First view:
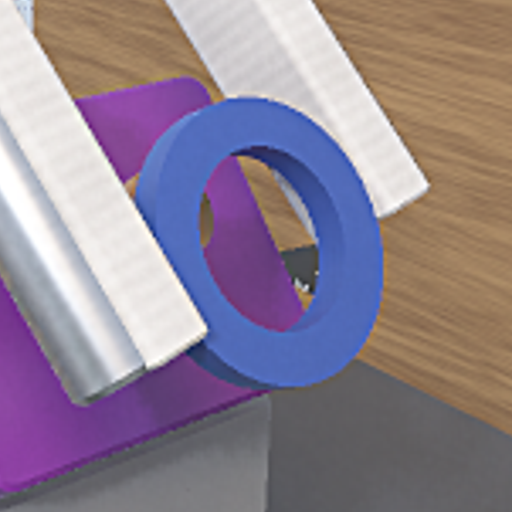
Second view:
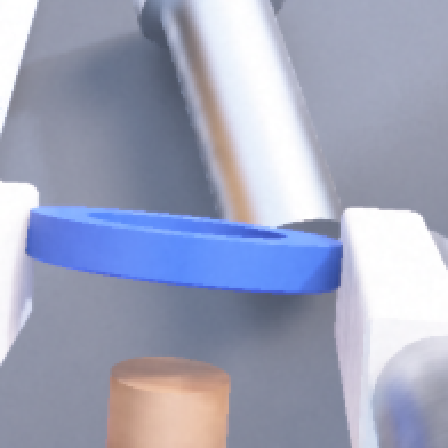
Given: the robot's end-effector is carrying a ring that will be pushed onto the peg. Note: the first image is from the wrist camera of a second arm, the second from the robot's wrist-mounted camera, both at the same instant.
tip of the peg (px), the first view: (172, 209)
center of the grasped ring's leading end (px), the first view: (248, 244)
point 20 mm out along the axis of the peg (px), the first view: (274, 146)
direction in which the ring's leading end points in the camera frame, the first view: [-0.49, 0.29, 0.82]
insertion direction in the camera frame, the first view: [-0.45, 0.43, 0.78]
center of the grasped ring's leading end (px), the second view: (181, 269)
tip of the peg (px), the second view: (170, 374)
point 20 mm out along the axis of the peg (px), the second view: (181, 171)
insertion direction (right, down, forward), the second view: [-0.06, 1.00, 0.00]
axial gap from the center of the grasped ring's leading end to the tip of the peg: 8.5 mm
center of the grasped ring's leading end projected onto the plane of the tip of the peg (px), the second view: (177, 351)
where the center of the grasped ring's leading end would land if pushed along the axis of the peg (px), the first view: (205, 267)

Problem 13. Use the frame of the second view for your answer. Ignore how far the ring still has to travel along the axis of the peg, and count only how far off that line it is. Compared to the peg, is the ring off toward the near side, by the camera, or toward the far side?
Toward the far side, 7.8 mm.

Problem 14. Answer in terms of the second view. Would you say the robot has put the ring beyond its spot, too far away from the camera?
Yes

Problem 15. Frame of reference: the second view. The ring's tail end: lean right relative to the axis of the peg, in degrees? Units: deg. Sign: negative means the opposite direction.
3

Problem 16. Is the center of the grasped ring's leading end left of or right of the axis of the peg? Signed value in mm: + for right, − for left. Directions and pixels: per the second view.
0.6

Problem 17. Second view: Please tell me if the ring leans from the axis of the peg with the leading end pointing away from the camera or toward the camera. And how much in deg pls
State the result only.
toward, 8 deg

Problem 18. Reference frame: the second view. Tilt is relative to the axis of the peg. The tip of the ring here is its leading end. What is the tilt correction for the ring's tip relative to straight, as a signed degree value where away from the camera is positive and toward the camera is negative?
+8°

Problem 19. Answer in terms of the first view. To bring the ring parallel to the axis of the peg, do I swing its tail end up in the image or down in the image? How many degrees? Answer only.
up, 8 deg

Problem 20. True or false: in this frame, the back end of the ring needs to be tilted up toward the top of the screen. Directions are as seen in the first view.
True
